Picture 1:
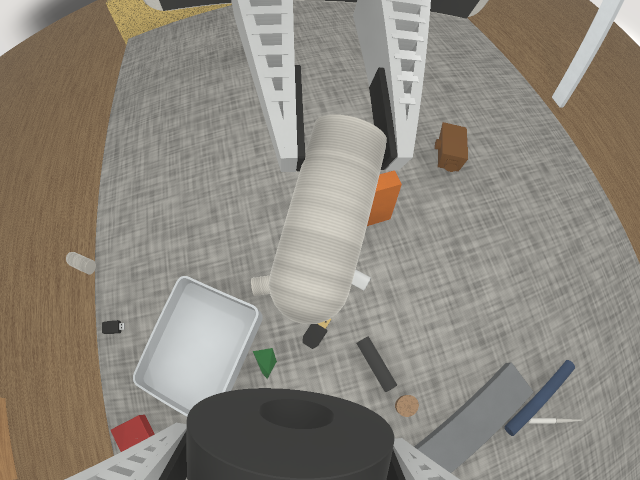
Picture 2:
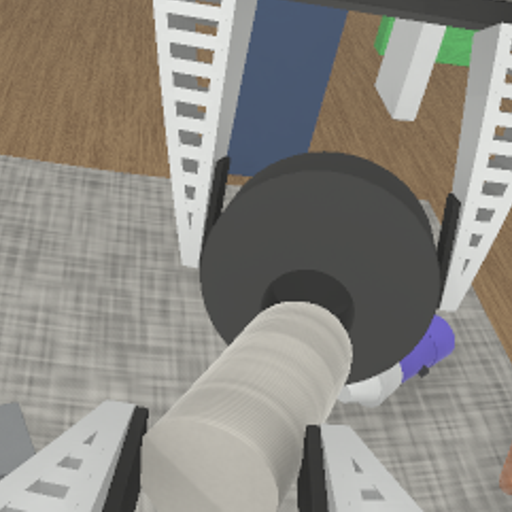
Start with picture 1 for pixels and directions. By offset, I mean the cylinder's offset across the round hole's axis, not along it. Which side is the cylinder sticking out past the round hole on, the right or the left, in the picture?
left
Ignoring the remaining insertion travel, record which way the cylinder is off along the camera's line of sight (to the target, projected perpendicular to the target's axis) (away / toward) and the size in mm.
Toward, 9.4 mm
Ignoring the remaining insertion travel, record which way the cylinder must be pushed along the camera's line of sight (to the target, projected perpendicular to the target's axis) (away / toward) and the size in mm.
Away, 9.4 mm
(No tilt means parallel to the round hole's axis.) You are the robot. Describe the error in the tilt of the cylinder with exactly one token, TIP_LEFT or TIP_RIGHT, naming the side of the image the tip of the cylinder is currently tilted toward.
TIP_LEFT
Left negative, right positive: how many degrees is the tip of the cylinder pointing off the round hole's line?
-10°
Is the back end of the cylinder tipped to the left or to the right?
right
